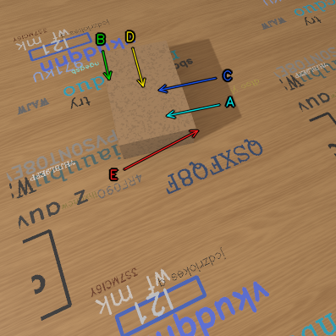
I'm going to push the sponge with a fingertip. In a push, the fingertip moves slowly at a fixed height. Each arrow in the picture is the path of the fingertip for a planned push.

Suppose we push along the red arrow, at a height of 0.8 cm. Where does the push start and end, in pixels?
From (124, 169) to (197, 130)

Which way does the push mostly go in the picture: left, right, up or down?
right

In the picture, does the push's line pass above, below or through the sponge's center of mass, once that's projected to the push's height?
Below it

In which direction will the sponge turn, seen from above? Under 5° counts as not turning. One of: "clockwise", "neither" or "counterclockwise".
counterclockwise
